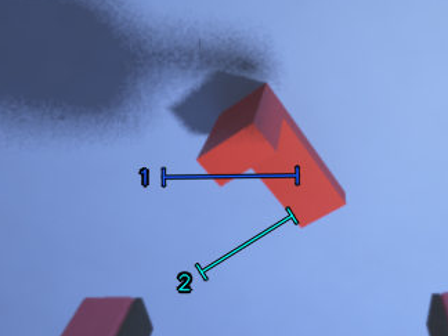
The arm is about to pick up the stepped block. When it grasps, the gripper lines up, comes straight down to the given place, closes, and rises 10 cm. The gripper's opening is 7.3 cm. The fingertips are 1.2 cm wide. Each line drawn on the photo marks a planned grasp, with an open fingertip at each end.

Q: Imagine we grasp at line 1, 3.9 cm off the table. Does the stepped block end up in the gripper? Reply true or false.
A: false
